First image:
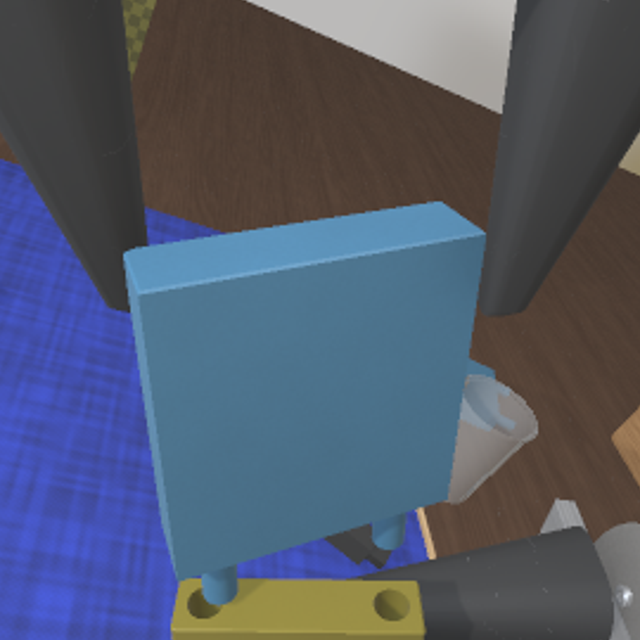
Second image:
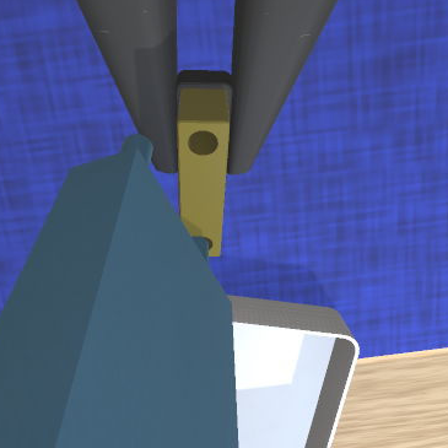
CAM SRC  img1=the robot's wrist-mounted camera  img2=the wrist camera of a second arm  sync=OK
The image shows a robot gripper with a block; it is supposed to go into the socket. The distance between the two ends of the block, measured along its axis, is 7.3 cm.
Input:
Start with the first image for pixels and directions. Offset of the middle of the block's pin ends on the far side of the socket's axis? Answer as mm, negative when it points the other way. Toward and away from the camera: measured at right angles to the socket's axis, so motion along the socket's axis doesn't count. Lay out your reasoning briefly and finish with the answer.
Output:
The first image: leading end at (307, 564), socket at (298, 603)
The second image: leading end at (170, 199), socket at (201, 199)
Let g be the gap along the axis, d the offset away from the first image's camera, and s the offset to the right in the first image
s ≈ 1.8 mm
In the first image it looks 7.4 mm out along the axis: 0.59 g + 0.81 d - 0.01 s = 7.4
In the second image it looks -8.0 mm across the axis (right is positive): -1.0 d - 0.02 s = -8.0
Solving: g = 1.6 mm, d = 8.0 mm
Answer: 8.0

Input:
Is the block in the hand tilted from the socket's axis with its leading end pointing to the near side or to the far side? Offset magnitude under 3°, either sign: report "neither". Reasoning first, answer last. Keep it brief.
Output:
If it were straight, the block would be seen about 39° from end-on
It's seen about 39° from end-on
Its back end leans 39 - 39 = 0°
Answer: neither

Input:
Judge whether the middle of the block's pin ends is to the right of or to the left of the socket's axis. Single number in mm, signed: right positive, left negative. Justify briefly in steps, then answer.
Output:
Leading end at (307, 564), socket at (298, 603)
Gap along the axis ≈ 1.7 mm
Pushed straight in, it lands at (307, 569)
Its miss has a component of 9.1 px right
Scale that way ≈ 4.99 px/mm
Offset = 9.1 / 4.99 = 1.8 mm
Answer: 1.8

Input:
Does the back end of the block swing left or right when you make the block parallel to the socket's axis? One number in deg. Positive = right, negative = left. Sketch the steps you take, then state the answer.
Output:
Leading end at (307, 564)
50 mm back along its center line: (308, 363)
If it were straight, that would be at (308, 365)
The difference has a component of 0.3 px right
At about 5.97 px/mm, that's 0.3 / 5.97 = 0.1 mm
Its back end leans asin(0.1 / 50) = 0° that way
Answer: 0

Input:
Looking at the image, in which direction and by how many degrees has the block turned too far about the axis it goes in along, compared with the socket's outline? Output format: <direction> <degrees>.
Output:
counterclockwise 22

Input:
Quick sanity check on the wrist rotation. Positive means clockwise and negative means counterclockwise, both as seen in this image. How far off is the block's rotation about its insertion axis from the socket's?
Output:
-22°

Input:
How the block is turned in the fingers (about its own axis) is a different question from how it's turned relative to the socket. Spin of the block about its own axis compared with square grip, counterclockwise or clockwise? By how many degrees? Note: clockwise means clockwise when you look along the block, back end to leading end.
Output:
22° counterclockwise
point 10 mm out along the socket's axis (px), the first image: (298, 570)
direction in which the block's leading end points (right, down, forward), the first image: [0.00, 0.86, 0.51]
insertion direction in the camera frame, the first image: [0.00, 0.85, 0.52]
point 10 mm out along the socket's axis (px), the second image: (201, 229)
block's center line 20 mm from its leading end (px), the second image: (162, 265)
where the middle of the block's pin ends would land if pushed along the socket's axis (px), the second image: (171, 194)
